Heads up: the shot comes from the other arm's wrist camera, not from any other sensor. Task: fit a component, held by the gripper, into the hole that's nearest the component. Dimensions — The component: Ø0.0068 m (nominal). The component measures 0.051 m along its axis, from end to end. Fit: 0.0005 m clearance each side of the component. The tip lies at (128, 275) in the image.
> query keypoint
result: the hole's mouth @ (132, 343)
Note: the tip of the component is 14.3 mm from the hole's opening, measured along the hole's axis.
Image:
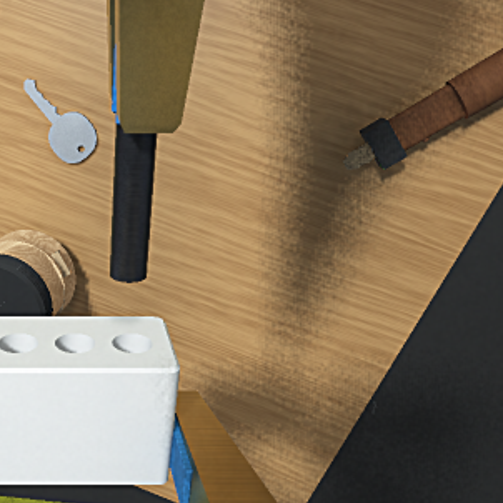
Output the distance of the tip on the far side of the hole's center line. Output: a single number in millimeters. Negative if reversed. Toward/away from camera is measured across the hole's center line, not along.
-0.3
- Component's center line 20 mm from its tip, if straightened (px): (134, 164)

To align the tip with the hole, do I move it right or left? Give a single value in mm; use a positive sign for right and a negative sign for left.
1.5

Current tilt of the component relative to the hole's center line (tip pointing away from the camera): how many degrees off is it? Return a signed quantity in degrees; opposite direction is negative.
1
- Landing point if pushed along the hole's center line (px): (124, 343)
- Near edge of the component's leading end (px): (127, 282)
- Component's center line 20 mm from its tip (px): (134, 165)
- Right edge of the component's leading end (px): (146, 275)
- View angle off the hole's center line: 61°
